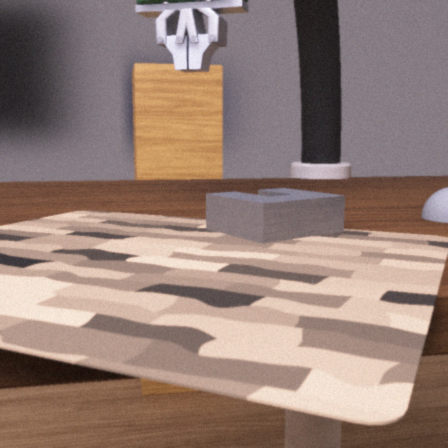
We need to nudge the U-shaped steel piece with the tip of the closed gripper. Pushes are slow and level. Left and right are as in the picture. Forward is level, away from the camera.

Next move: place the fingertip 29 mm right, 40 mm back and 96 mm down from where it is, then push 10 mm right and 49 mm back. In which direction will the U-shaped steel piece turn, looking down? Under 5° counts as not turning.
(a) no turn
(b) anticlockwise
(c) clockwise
b
